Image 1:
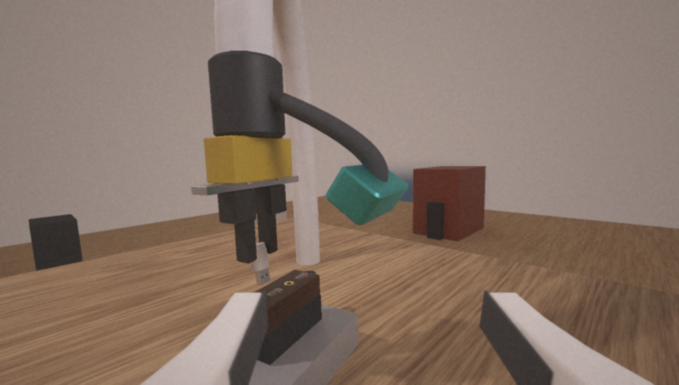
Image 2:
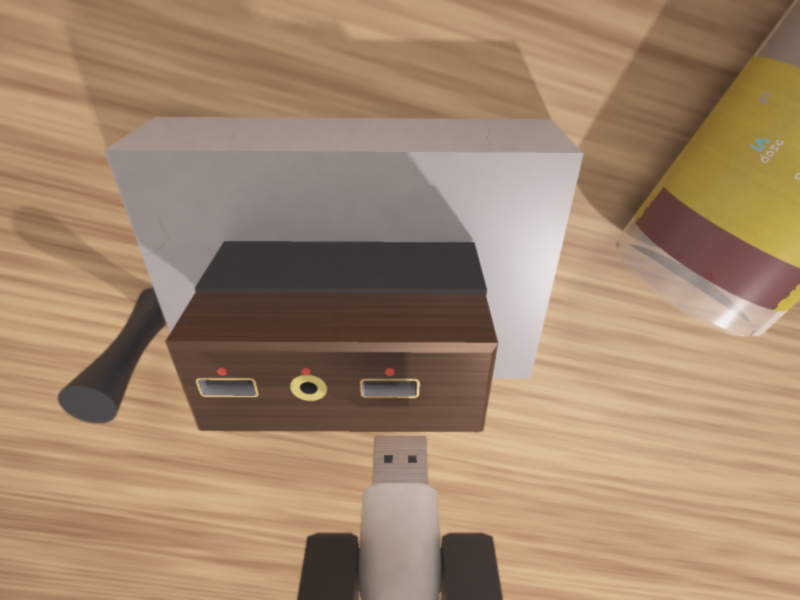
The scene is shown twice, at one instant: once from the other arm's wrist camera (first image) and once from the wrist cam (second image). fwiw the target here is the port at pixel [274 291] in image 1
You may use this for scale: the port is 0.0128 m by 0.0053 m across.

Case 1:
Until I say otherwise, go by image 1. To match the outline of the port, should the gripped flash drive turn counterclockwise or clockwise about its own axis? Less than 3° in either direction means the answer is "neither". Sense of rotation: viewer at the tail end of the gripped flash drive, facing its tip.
neither
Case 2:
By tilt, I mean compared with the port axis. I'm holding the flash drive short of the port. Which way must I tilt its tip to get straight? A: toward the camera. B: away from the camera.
B
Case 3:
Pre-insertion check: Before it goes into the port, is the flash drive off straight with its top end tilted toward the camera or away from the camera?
Its top end is tilted 7° away from the camera.
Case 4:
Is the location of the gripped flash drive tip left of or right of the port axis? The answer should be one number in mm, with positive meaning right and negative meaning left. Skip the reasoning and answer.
-8.5
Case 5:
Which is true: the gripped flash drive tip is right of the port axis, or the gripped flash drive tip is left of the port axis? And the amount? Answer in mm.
Left, 8.5 mm
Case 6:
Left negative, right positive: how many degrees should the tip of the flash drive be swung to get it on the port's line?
-7°
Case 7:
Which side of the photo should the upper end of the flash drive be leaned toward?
The right.
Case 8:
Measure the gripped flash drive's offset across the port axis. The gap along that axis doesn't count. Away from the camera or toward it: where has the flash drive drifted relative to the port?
Away from it
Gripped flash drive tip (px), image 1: (263, 282)
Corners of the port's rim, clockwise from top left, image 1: (267, 294), (277, 288), (282, 289), (272, 295)
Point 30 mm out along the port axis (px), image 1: (272, 257)
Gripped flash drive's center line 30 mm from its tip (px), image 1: (257, 247)
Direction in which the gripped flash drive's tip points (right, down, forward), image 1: [0.18, 0.98, 0.03]
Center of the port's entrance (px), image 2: (389, 388)
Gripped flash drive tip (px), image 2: (400, 440)
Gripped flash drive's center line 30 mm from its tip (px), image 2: (399, 587)
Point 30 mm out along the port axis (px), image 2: (386, 510)
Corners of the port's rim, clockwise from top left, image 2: (362, 380), (417, 380), (416, 396), (362, 396)
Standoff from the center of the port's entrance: 7.4 mm
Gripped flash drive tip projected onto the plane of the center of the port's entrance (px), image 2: (400, 415)
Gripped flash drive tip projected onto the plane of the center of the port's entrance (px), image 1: (264, 290)
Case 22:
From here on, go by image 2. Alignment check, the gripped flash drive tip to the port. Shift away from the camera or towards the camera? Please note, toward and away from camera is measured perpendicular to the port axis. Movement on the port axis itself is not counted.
Towards
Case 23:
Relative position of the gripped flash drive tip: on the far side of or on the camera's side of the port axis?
Far side
